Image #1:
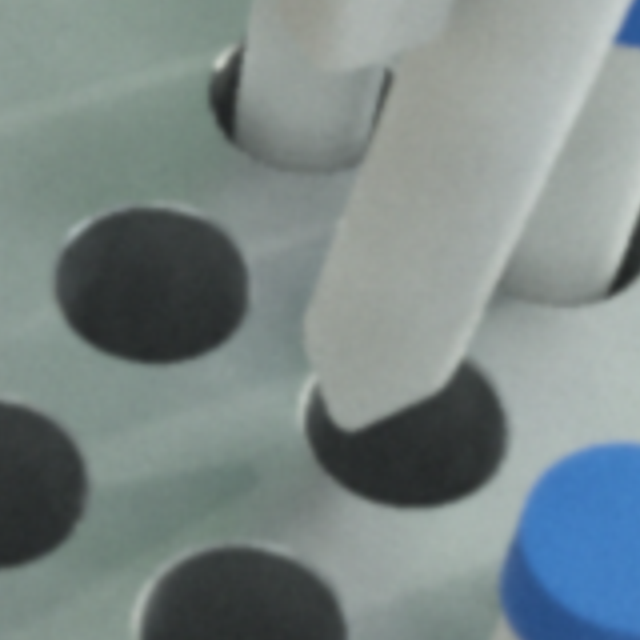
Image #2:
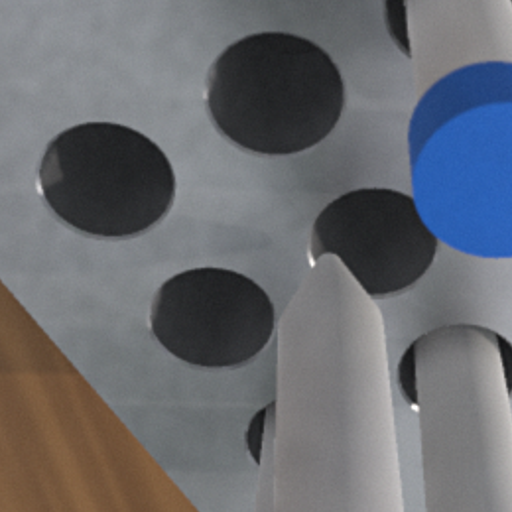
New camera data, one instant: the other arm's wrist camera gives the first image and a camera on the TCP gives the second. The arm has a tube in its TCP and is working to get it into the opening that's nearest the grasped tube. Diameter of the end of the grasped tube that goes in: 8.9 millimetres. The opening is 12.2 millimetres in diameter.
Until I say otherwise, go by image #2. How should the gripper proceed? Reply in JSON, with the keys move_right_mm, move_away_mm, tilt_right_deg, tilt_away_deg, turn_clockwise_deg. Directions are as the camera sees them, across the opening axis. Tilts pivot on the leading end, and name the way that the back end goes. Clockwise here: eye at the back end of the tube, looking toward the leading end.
{"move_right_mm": 4.2, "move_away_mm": 0.3, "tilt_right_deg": -3, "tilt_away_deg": -4, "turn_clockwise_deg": 0}
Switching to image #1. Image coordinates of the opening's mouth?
[405, 420]
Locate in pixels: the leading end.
[348, 413]
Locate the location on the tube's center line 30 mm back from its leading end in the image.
[486, 89]
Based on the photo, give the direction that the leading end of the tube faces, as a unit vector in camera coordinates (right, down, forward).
[-0.04, 0.44, 0.90]
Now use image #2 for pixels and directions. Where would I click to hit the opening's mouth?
[373, 245]
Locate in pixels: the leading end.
[328, 262]
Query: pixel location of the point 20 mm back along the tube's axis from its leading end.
[336, 451]
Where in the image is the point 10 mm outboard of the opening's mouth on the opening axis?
[375, 317]
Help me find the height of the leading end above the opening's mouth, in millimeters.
3.0 mm
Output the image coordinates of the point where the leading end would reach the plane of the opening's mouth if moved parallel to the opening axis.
[329, 242]
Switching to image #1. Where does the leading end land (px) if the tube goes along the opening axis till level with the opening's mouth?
[341, 442]
